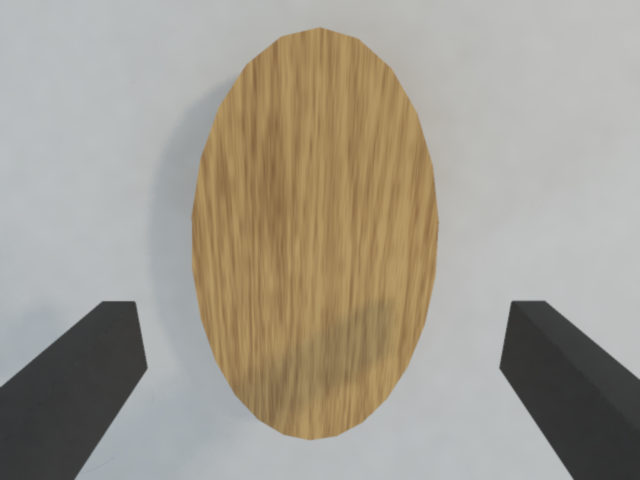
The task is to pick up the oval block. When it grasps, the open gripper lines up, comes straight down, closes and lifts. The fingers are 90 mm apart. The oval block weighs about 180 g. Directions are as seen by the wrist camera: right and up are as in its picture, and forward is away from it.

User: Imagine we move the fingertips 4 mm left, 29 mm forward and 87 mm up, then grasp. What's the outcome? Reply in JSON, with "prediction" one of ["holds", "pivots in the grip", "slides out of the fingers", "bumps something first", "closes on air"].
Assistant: {"prediction": "slides out of the fingers"}
